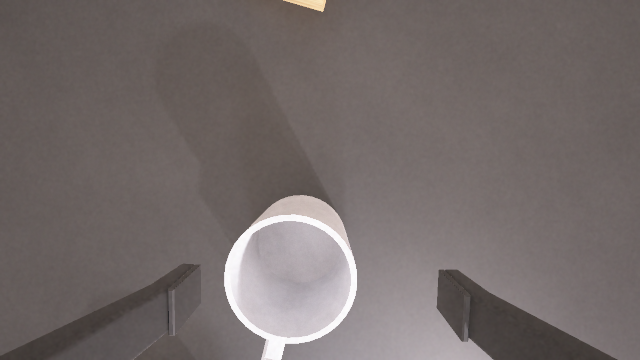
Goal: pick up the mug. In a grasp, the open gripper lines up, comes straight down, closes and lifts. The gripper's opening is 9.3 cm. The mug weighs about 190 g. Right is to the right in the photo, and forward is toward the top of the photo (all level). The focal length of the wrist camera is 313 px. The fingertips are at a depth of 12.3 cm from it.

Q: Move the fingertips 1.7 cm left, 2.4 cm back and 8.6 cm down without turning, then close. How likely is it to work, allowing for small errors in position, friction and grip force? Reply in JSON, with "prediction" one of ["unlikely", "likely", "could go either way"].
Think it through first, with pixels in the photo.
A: Open fingertips: (226, 265) and (364, 267)
Their height above the table: 4.7 cm
Way in: clear.
The fingers overlap it by 3.4 cm from their tips.
Width at the pads: 7.4 cm
Once gripped, the pads press on it head-on.
Weight: about 190 g
Center of mass: (295, 261), 0.2 cm horizontally from the middle of where it's gripped
The pads can hold that.
Answer: {"prediction": "likely"}

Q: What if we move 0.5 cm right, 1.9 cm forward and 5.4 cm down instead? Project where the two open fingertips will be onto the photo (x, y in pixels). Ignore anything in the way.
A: (245, 211) and (411, 214)
